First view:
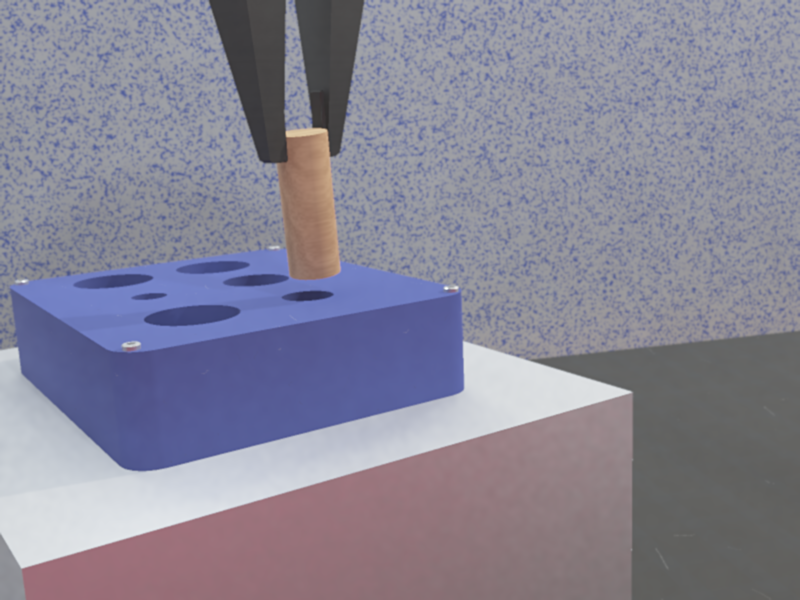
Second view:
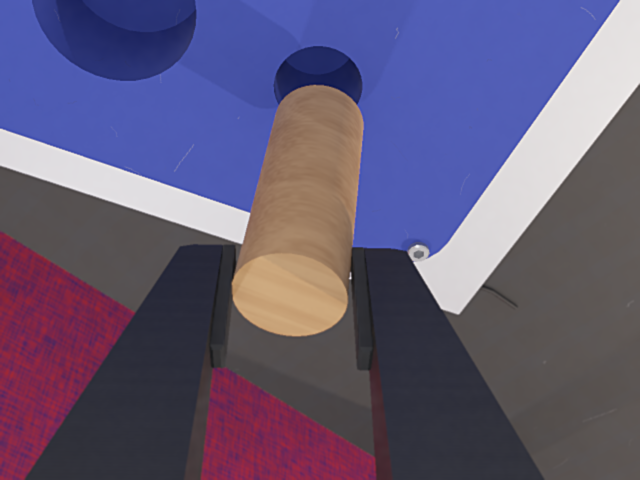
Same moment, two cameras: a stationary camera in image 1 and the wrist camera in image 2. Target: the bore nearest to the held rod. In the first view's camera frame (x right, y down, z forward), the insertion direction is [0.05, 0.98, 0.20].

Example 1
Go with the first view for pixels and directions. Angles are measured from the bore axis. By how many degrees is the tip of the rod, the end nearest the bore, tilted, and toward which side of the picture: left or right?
2° to the right
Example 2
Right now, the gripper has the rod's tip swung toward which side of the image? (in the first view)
Right
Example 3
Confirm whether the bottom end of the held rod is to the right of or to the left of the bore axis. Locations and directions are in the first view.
Right
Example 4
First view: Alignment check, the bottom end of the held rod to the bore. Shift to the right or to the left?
Left
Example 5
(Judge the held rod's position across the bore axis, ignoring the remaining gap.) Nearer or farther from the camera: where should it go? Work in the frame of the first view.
farther
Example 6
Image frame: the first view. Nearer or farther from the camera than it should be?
nearer
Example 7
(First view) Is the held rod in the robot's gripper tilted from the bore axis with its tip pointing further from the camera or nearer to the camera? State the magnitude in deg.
Further, 6°
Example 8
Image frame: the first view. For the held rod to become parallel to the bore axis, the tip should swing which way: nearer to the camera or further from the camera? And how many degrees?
Nearer, 6°
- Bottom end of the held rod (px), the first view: (314, 272)
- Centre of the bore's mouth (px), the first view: (307, 295)
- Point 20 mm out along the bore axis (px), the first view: (304, 238)
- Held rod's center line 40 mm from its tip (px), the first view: (302, 155)
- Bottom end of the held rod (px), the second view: (318, 124)
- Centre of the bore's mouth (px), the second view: (318, 87)
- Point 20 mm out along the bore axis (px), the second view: (319, 140)
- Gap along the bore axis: 0.83 cm
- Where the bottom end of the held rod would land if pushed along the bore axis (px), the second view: (318, 103)
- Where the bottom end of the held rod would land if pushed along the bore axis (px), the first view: (316, 296)
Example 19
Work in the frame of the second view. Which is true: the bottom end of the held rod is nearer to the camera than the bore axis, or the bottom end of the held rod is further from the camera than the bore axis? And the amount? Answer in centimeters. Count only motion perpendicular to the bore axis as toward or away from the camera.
Further, 0.37 cm
